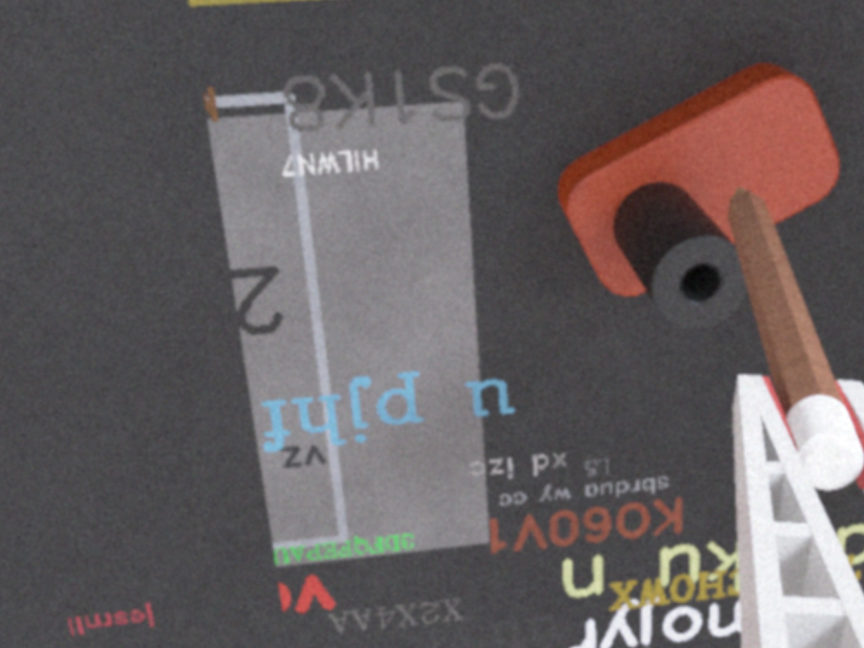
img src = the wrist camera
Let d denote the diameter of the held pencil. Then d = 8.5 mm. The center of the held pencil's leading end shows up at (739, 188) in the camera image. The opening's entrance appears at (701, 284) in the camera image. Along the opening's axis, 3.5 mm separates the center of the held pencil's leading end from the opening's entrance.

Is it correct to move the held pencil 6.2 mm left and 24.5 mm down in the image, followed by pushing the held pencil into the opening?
Not yet. Tilt the held pencil's back end 12 degrees right, pivoting on its leading end. Then make that move, and push it straight in.
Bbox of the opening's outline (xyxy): [682, 265, 721, 303]
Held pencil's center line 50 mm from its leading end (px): (765, 266)
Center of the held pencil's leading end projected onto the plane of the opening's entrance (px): (734, 184)
